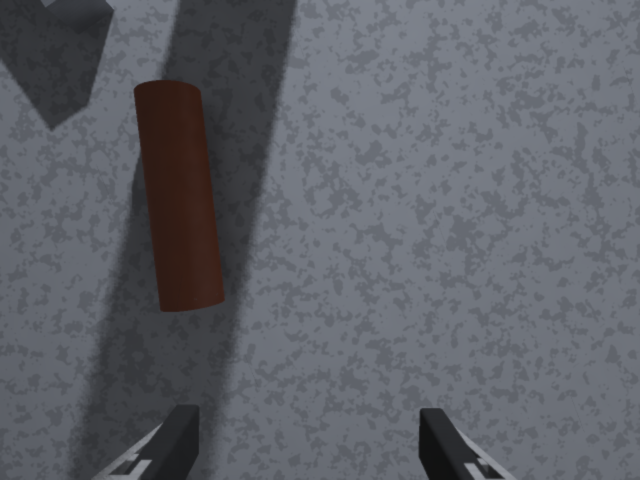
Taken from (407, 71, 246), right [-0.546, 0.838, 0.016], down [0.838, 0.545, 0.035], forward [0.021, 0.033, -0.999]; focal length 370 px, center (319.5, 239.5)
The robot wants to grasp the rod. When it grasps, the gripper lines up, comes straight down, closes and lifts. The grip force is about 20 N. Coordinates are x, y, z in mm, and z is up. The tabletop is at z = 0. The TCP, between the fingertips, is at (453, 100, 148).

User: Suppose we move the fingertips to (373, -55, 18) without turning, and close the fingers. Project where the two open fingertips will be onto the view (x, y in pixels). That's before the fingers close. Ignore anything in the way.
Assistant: (119, 64) and (218, 67)

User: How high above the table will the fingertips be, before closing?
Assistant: 18 mm

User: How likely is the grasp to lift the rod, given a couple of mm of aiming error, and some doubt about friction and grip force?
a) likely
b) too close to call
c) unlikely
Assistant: c
